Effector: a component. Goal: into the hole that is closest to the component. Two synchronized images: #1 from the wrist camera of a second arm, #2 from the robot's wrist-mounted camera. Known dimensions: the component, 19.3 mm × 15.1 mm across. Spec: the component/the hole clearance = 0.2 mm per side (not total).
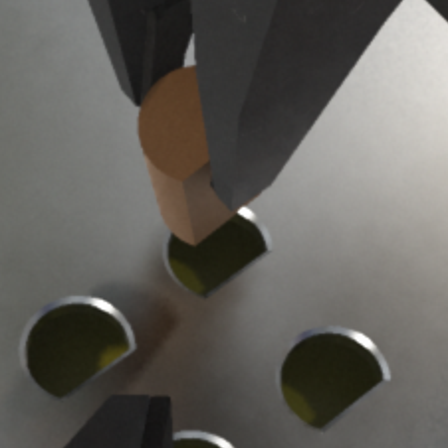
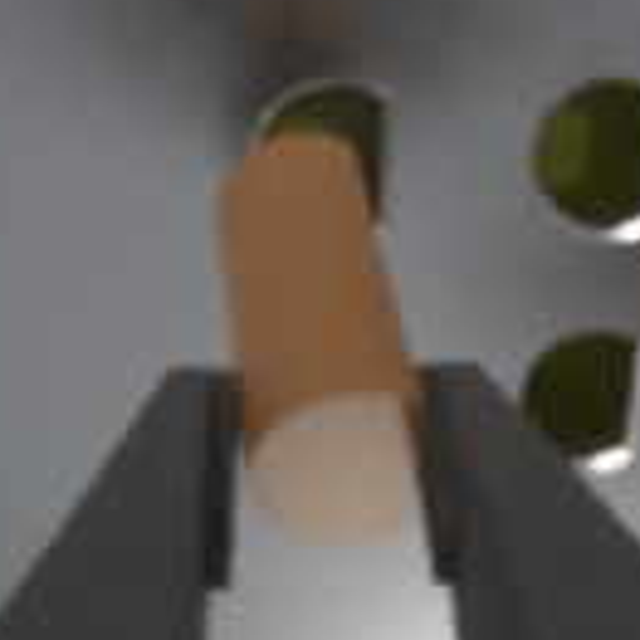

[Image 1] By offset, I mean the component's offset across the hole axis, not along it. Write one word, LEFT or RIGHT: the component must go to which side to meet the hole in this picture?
RIGHT

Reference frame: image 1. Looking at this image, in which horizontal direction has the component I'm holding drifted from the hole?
To the left.

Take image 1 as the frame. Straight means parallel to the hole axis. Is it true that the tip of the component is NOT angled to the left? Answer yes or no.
yes

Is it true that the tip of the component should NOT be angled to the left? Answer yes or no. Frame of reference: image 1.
no

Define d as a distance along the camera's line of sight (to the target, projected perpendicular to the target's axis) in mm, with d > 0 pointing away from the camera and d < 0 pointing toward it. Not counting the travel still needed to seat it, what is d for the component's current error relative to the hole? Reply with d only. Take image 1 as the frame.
3.5

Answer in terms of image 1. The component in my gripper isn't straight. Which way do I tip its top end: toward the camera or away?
Away from the camera.

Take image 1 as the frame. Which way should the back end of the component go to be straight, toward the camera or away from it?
Away from the camera, by 13.1°.

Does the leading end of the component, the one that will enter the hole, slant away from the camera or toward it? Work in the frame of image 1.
away
